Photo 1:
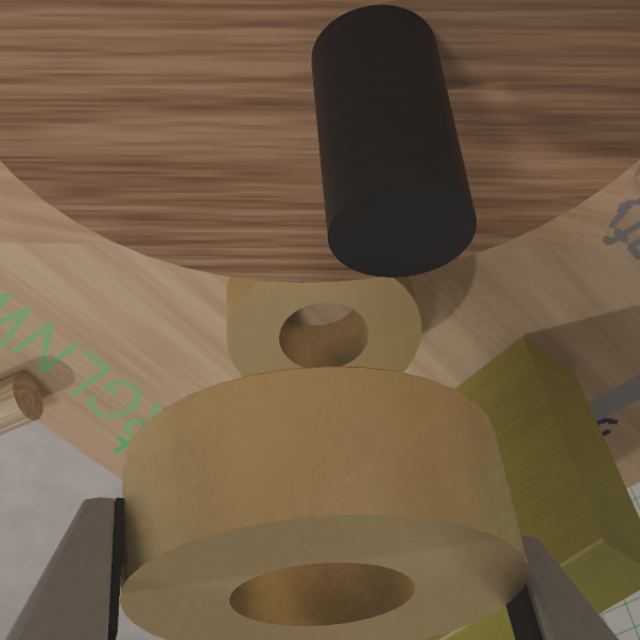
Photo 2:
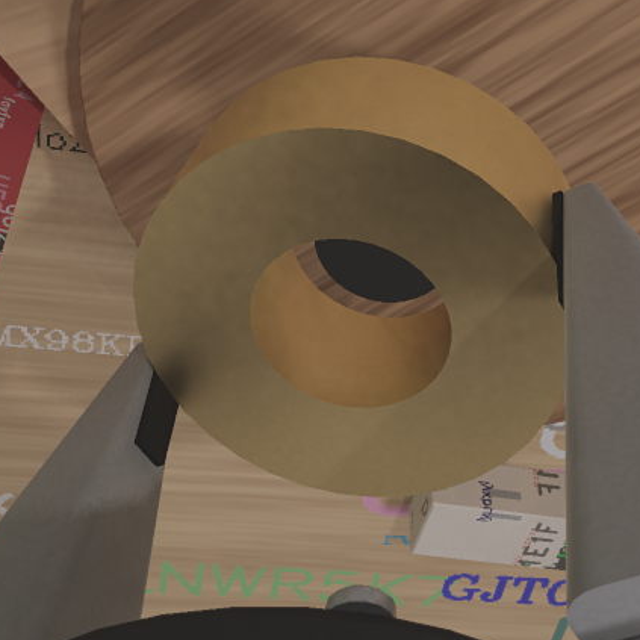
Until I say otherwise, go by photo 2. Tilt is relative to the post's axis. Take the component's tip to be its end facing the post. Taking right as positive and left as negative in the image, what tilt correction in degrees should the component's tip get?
-2°

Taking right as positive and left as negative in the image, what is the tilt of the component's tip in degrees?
2°

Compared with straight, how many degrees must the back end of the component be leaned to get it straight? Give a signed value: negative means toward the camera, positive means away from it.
-2°

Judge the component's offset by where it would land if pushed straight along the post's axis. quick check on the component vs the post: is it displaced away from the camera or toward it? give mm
toward the camera, 20 mm

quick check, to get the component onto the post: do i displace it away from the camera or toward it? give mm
away from the camera, 20 mm

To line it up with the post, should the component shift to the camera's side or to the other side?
the other side
